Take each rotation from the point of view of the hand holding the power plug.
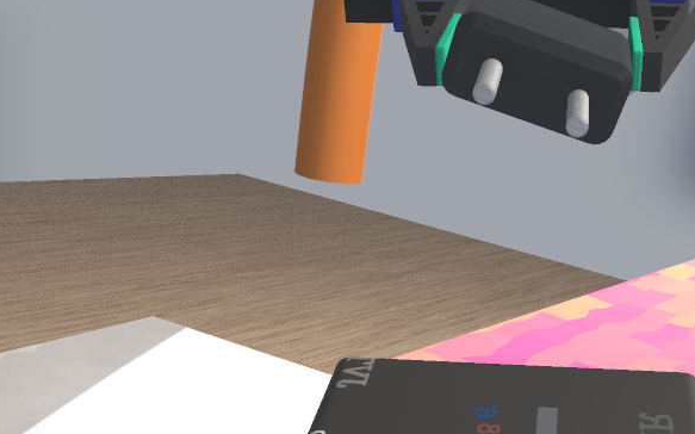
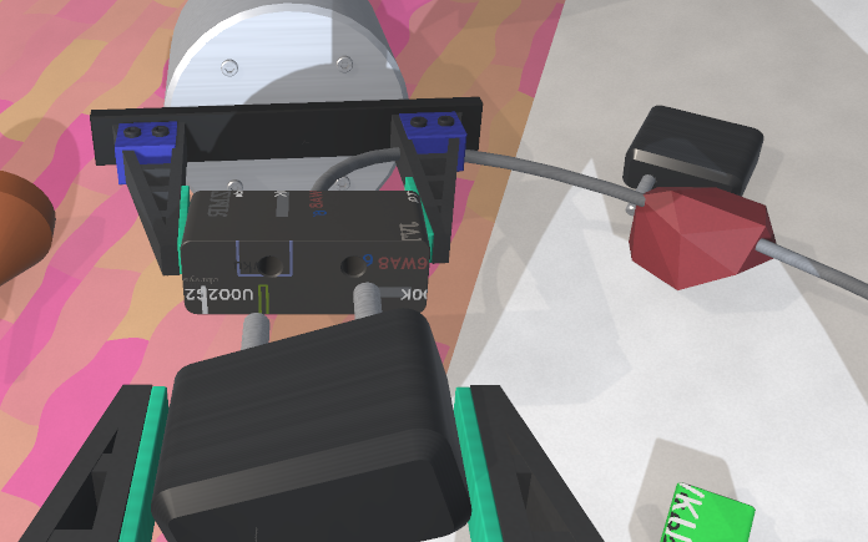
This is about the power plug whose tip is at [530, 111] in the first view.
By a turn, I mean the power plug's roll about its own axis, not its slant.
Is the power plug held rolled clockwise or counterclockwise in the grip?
Counterclockwise

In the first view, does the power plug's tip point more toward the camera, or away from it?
Toward
